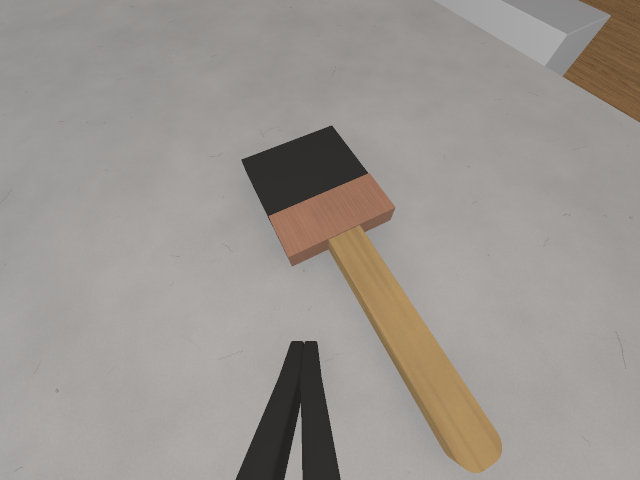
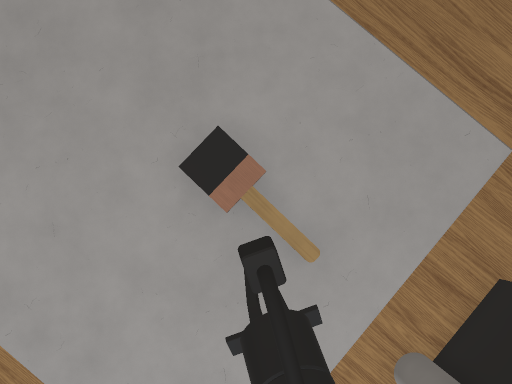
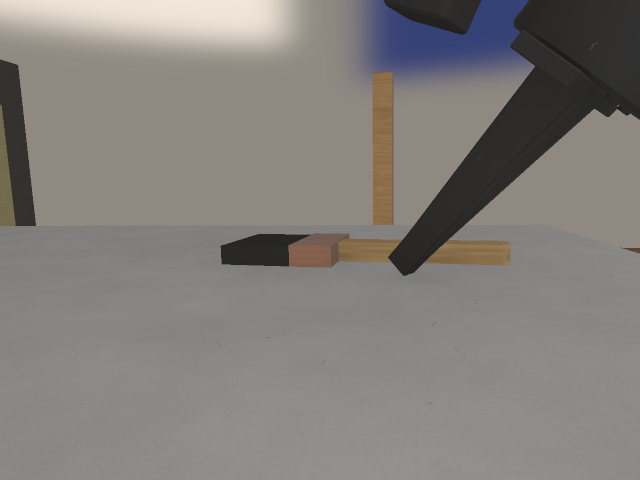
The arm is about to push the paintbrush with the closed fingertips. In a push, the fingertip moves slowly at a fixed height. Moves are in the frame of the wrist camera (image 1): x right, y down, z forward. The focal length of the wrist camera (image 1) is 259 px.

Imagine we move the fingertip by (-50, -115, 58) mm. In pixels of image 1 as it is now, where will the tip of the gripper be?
(233, 141)

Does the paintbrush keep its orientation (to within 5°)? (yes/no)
yes

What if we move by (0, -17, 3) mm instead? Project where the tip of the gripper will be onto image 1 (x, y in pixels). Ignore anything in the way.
(304, 313)
